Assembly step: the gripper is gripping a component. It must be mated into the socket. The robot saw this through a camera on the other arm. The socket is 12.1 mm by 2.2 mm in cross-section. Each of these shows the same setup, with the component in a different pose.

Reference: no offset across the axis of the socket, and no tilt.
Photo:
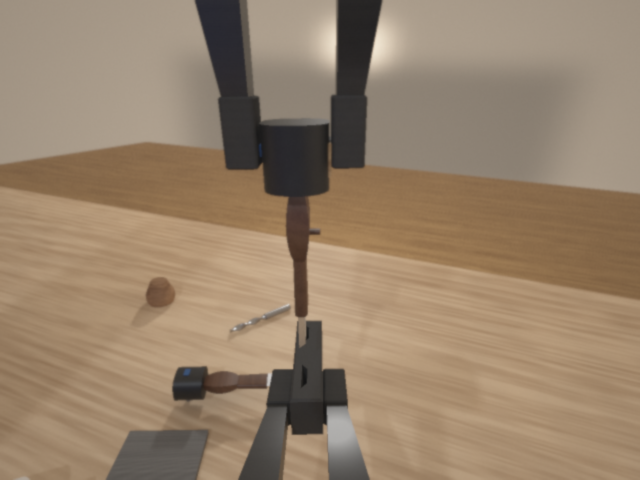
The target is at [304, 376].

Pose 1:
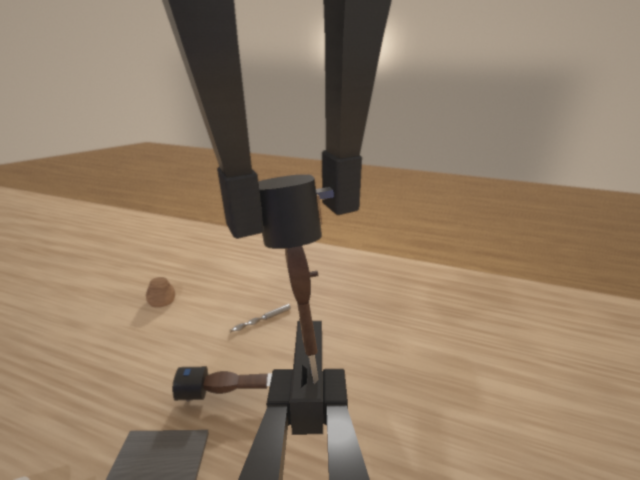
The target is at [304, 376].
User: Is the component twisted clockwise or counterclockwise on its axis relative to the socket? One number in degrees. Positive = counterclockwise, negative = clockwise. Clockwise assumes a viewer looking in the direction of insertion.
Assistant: 9.6
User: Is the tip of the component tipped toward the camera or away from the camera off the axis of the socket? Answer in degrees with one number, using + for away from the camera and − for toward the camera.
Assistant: -4.6
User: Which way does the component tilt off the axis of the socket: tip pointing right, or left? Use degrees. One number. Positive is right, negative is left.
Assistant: 6.4
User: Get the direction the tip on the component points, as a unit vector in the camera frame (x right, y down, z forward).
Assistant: [0.13, 0.94, 0.33]

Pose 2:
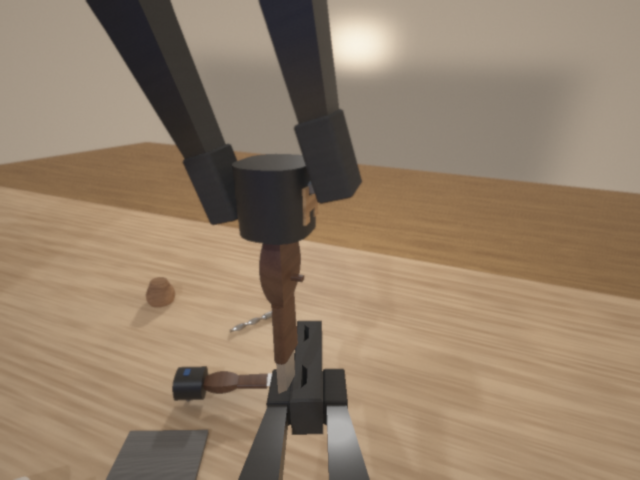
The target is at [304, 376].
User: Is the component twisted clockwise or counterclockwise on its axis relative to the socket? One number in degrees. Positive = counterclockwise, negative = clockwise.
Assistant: -18.4
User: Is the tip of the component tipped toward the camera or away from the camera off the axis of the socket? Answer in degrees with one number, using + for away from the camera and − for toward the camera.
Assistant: 0.0
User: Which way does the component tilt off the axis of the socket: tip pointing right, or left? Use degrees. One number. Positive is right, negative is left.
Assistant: 0.0
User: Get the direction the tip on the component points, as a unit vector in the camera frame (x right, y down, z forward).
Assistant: [0.01, 0.92, 0.40]

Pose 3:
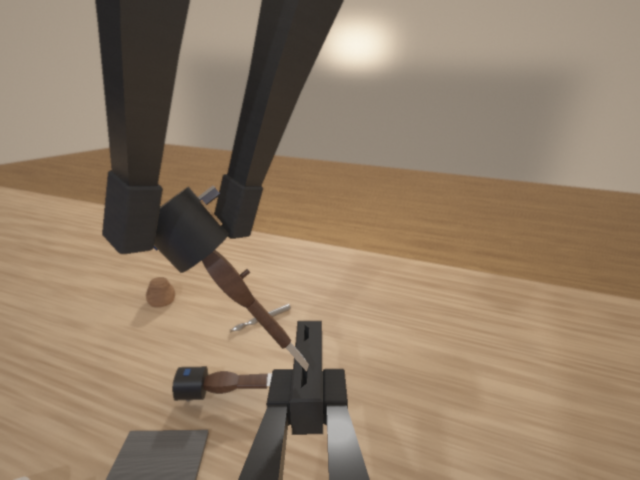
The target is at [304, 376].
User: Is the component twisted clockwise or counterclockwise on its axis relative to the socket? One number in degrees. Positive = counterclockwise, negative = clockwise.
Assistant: 25.2
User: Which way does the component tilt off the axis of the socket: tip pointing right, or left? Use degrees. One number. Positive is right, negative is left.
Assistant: 33.3
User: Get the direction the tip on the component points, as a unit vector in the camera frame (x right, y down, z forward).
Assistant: [0.56, 0.76, 0.34]

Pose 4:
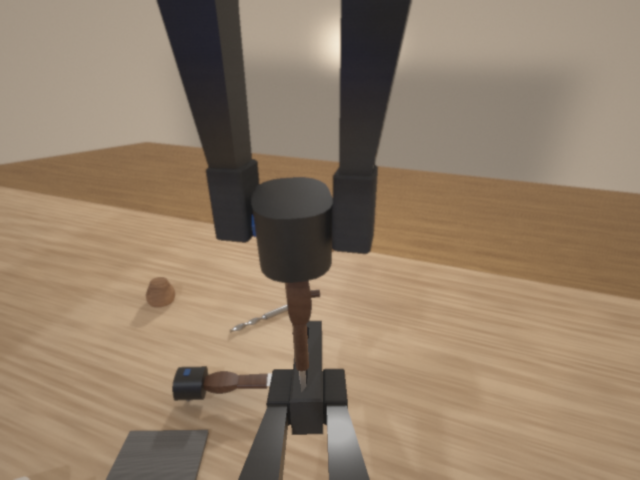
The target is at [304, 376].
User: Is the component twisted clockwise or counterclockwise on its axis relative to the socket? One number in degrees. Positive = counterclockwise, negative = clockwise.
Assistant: 8.7
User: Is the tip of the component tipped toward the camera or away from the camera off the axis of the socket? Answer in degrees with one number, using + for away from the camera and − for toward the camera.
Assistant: 11.5
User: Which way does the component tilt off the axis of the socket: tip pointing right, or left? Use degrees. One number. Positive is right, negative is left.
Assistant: 0.6
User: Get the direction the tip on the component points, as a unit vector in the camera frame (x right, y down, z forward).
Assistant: [0.01, 0.82, 0.58]

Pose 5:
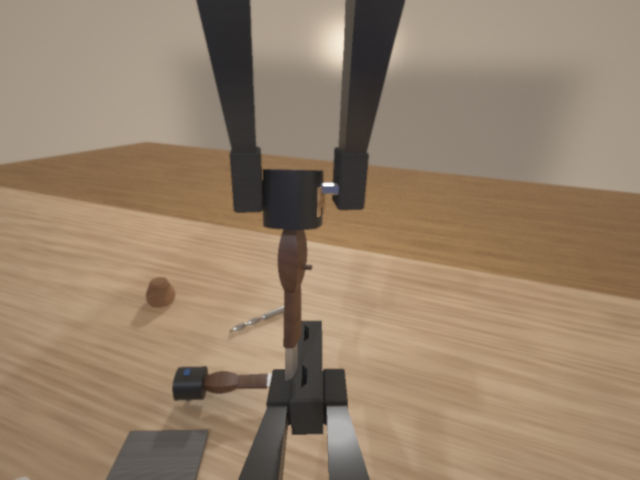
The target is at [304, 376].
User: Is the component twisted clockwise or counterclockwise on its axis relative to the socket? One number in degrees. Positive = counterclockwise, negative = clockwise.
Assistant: -11.8
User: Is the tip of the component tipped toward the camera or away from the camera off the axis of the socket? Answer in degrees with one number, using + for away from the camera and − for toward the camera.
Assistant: -12.1
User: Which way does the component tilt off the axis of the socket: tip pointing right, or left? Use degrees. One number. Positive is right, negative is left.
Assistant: -2.9
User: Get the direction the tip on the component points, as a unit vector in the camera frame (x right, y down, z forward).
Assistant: [-0.02, 0.98, 0.20]

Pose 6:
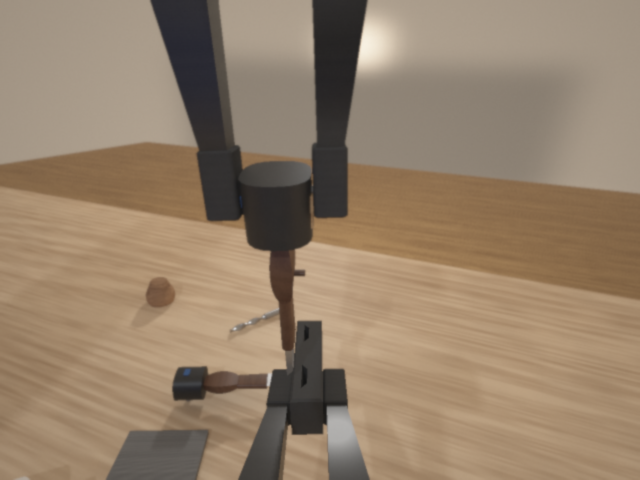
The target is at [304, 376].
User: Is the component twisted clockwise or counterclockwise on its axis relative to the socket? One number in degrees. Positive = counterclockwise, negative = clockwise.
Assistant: 0.0
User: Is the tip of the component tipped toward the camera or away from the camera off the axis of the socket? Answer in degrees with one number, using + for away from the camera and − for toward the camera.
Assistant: 6.2
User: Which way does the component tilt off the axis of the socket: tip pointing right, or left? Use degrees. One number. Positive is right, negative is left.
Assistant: 0.8
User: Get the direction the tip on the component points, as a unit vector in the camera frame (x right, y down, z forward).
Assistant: [0.01, 0.87, 0.50]

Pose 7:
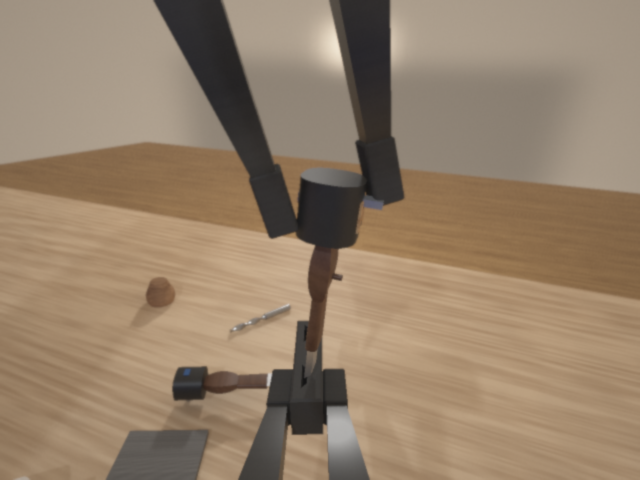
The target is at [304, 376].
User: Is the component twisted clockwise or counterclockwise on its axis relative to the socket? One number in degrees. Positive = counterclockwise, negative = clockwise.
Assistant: -14.3
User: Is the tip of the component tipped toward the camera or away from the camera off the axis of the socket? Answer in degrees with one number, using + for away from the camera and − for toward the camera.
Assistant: 0.6
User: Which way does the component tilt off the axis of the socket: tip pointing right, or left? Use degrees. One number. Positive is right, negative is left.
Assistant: -6.6
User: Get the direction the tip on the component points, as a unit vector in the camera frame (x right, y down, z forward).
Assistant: [-0.11, 0.91, 0.40]
